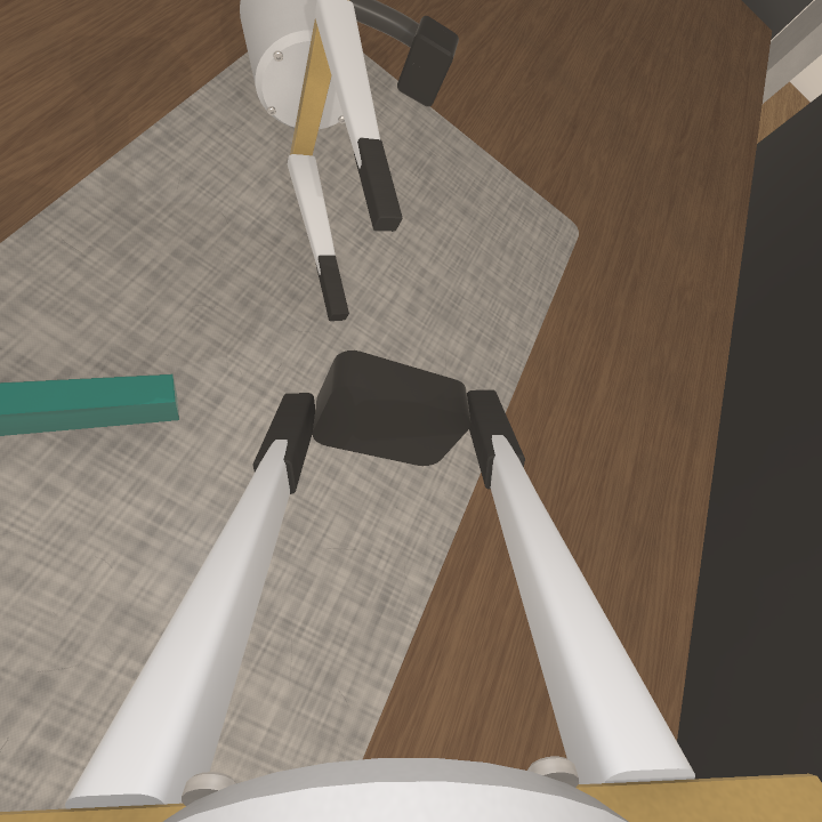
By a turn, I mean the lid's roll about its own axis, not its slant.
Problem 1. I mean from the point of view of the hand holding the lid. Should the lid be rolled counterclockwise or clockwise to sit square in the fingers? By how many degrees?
24° counterclockwise

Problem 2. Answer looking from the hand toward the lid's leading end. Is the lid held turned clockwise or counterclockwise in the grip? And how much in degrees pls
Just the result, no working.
24° clockwise

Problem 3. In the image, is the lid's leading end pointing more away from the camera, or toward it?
Away

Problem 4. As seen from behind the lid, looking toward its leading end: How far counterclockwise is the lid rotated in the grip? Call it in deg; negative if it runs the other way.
-24

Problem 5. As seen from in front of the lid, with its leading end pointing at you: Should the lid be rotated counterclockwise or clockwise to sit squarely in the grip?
Clockwise
